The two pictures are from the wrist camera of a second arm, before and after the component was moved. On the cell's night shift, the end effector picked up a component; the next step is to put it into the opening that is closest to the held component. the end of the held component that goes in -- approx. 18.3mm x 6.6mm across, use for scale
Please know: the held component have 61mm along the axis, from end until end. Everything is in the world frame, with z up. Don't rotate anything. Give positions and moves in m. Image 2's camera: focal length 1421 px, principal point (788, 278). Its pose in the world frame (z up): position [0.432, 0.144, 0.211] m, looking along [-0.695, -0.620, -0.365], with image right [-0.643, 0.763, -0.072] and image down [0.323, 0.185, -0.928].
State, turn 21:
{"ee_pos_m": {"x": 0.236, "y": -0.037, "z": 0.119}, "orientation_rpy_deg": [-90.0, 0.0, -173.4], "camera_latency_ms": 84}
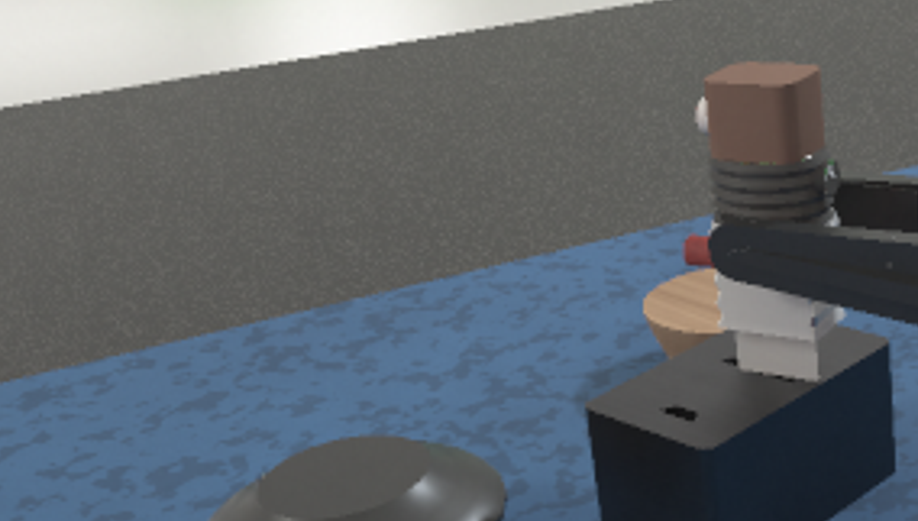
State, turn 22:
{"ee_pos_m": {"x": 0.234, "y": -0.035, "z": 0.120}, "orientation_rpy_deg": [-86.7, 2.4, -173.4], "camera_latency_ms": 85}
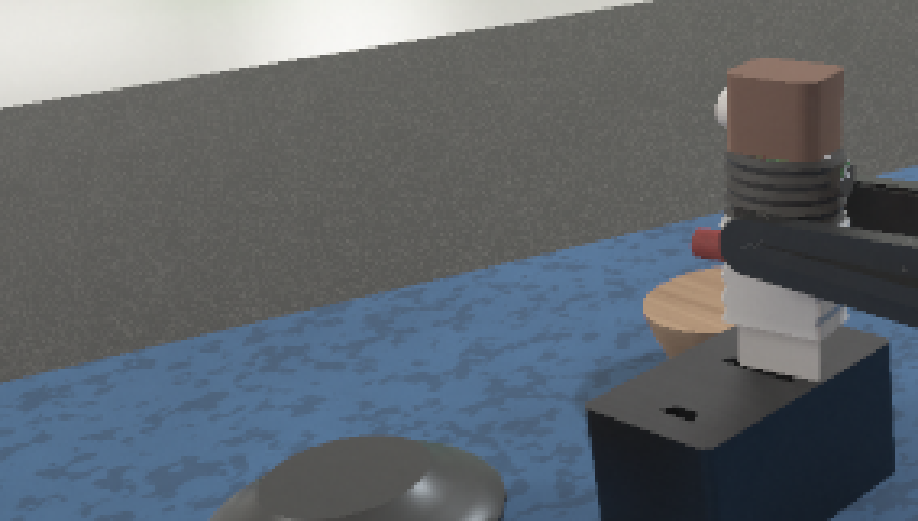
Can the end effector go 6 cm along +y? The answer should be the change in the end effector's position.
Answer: {"x": 0.000, "y": 0.060, "z": 0.000}
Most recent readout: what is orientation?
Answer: [-86.7, 2.4, -173.4]
